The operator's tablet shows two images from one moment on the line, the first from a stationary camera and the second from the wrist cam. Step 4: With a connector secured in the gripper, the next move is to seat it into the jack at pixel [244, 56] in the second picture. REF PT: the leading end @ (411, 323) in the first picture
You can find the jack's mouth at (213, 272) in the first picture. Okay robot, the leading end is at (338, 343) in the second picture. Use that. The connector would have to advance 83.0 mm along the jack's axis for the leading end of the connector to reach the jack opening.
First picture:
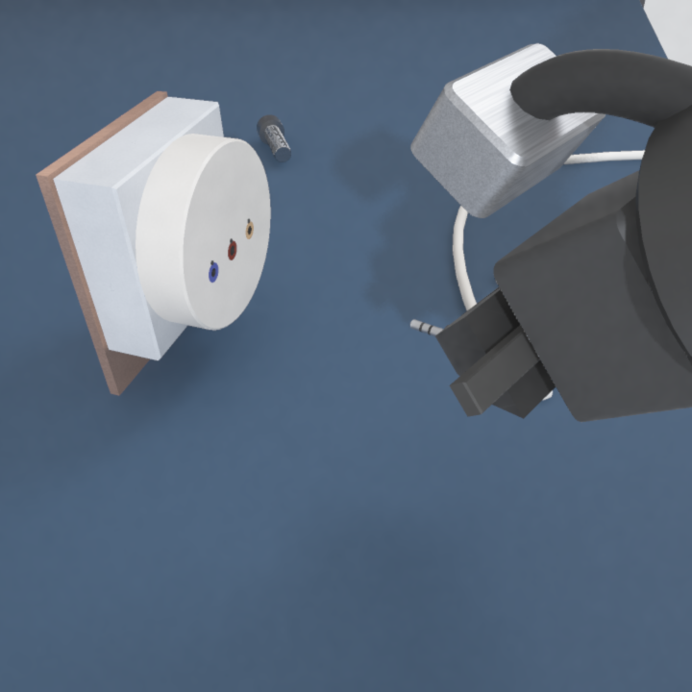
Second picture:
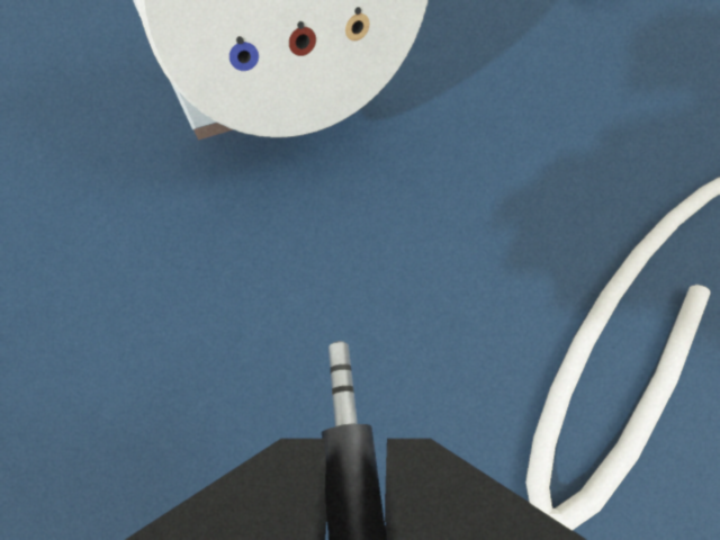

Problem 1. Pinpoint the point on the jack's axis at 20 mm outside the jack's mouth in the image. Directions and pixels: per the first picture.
(259, 280)
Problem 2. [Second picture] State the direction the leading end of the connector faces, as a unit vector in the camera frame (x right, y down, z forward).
[-0.12, -0.83, 0.55]
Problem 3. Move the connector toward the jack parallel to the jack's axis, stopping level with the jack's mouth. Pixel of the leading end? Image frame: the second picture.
(217, 66)
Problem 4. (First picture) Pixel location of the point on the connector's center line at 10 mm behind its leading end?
(435, 331)
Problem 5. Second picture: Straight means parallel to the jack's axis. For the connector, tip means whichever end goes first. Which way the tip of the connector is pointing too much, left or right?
It points too much to the right.
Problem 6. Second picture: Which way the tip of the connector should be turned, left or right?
It should be turned to the left.
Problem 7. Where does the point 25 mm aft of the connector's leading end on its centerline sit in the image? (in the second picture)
(355, 514)
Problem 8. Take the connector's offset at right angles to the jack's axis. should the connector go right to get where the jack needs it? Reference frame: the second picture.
yes
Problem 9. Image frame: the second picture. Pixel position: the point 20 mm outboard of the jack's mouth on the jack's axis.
(267, 102)
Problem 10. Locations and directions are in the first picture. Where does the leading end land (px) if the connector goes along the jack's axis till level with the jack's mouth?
(204, 284)
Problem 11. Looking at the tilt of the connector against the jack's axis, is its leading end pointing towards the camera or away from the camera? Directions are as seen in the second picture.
away
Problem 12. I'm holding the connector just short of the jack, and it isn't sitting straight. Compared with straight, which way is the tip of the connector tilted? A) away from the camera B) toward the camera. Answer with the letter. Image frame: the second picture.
A
